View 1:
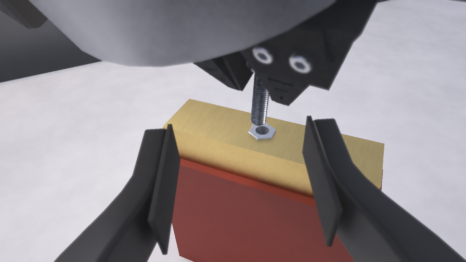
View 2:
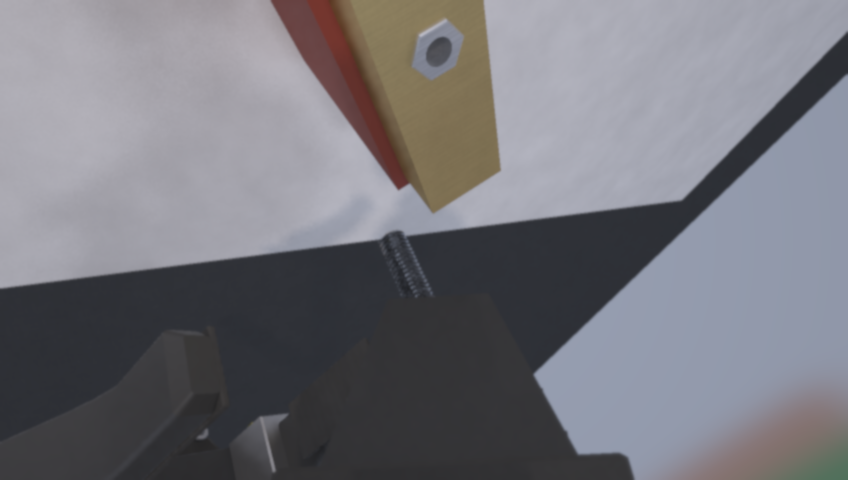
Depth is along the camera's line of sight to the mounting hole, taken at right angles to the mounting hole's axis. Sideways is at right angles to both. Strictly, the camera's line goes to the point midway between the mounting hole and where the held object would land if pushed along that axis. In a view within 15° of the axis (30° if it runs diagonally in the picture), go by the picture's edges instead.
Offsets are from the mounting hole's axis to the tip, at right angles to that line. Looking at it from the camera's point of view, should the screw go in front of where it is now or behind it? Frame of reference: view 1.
behind

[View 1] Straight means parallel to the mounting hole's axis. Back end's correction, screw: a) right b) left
b

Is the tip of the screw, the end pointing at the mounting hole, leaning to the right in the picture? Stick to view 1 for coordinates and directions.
No

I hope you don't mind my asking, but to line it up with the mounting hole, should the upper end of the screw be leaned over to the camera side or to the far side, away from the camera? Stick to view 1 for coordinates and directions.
Far side

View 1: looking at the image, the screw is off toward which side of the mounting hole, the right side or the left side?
the left side
